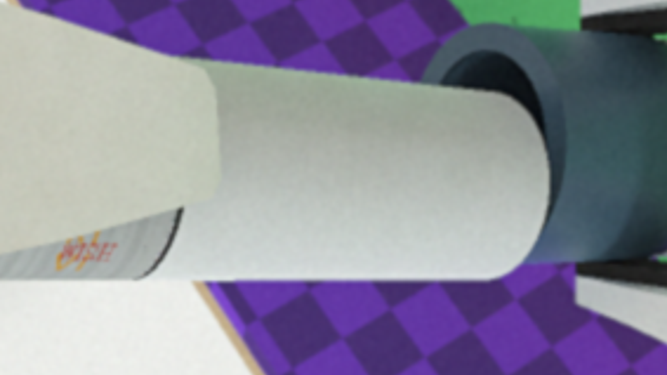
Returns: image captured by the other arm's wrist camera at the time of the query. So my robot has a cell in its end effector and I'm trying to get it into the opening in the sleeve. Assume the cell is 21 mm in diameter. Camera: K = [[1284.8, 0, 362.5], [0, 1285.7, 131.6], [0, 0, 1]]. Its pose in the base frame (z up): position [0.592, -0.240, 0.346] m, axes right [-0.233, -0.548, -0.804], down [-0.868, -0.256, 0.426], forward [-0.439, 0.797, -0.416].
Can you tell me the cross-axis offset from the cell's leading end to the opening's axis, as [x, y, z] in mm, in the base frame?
[3.4, 3.7, -1.8]

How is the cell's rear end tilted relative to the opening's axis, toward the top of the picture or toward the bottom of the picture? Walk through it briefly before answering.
Tip at (485, 185)
30 mm back along its center line: (257, 173)
If it were straight, that would be at (253, 186)
The difference has a component of 13.6 px toward the top of the picture
At about 10.14 px/mm, that's 13.6 / 10.14 = 1.3 mm
Its rear end leans asin(1.3 / 30) = 2° that way, so its tip points toward the bottom of the picture
Answer: up

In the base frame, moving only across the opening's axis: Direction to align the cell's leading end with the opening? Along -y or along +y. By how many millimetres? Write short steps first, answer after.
Move toward the bottom of the picture ≈ -4.7 mm, along [-0.85, -0.27, 0.44]
Move to the far side ≈ 2.5 mm, along [-0.24, 0.96, 0.12]
y: -4.7 × -0.27 + 2.5 × 0.96 = 3.7 mm
Answer: +y, 3.7 mm

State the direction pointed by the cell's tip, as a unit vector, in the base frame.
[-0.50, 0.01, -0.86]

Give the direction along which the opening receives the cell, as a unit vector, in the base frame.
[-0.46, 0.00, -0.89]

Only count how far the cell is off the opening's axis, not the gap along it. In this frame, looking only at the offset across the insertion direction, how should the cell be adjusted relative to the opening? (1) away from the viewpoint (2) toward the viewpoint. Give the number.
1

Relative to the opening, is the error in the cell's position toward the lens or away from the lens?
Toward the lens

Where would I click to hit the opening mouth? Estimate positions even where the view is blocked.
(481, 144)

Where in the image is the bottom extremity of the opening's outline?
(481, 238)

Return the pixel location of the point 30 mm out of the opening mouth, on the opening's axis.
(254, 139)

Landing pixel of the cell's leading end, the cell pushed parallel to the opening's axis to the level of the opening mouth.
(495, 185)
